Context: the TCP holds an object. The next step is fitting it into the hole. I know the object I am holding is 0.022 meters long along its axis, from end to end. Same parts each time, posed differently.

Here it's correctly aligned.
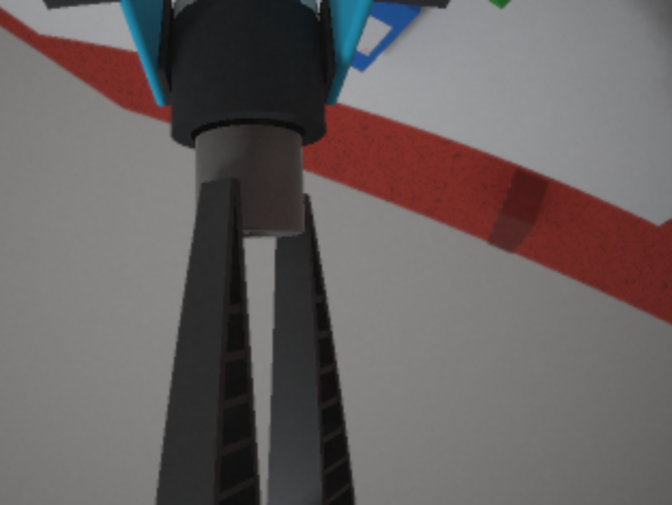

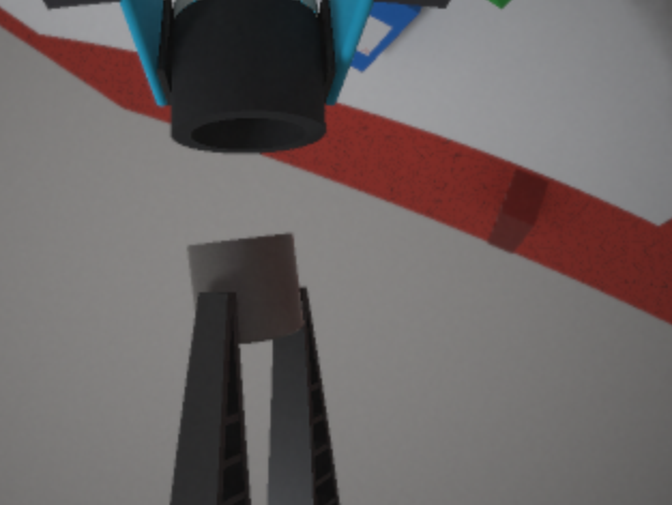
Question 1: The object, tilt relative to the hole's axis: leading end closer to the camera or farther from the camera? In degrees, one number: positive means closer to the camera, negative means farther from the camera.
+3
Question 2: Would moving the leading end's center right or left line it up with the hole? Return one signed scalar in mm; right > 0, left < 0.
+2.5
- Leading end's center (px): (239, 239)

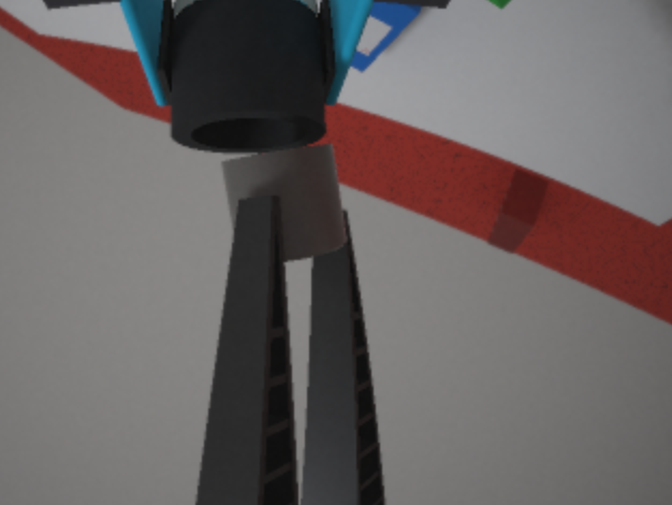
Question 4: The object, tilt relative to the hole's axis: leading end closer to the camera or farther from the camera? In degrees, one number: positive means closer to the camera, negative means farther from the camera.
+12
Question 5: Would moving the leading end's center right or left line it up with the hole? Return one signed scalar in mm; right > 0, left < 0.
-6.2
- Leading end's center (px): (276, 152)

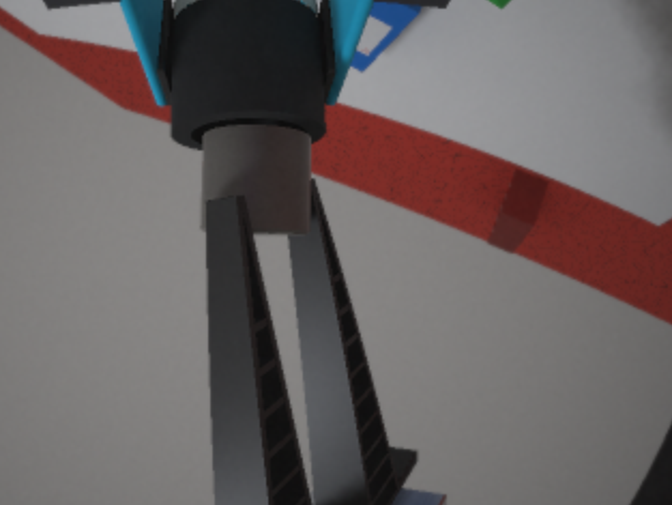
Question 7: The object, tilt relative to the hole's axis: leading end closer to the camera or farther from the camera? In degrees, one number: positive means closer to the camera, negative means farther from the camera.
+3
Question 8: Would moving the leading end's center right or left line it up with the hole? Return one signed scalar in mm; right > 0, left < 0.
-2.0
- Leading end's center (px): (257, 137)
